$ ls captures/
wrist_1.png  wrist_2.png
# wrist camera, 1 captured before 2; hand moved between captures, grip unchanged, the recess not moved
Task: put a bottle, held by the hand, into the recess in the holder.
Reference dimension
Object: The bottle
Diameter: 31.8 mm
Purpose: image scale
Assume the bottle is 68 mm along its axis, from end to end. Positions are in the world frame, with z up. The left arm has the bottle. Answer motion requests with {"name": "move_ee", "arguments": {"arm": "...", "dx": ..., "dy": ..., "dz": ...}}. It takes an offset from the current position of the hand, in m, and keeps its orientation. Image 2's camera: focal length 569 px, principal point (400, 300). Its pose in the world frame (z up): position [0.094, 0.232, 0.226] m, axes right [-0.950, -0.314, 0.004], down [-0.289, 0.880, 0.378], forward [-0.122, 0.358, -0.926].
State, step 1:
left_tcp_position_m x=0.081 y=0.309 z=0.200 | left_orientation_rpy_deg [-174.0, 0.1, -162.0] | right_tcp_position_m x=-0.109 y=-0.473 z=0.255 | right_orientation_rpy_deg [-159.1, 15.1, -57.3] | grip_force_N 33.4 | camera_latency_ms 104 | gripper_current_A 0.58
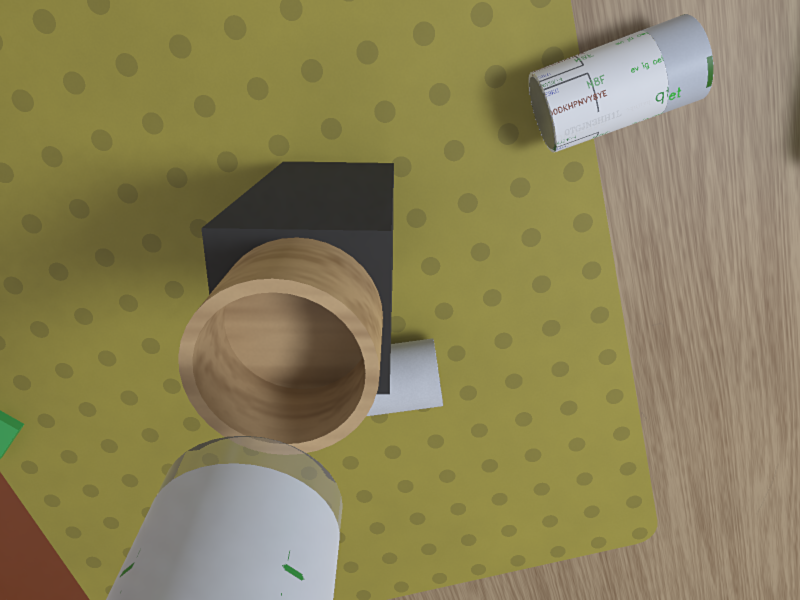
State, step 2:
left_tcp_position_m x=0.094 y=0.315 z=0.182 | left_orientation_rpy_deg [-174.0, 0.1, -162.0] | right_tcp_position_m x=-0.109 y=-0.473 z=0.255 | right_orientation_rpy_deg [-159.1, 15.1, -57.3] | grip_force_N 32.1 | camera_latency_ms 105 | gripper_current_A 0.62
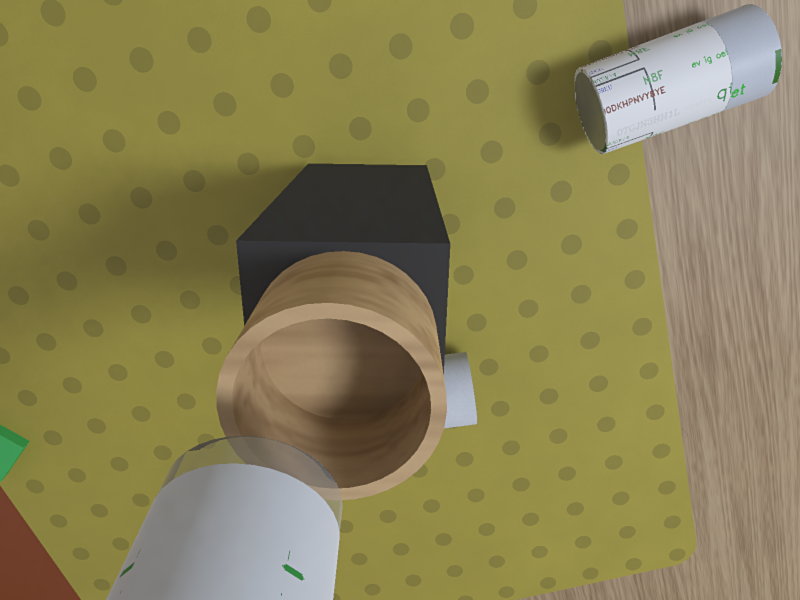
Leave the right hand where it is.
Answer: {"name": "move_ee", "arguments": {"arm": "right", "dx": 0.000, "dy": 0.000, "dz": 0.000}}
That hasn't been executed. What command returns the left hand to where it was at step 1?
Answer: {"name": "move_ee", "arguments": {"arm": "left", "dx": -0.013, "dy": -0.006, "dz": 0.018}}
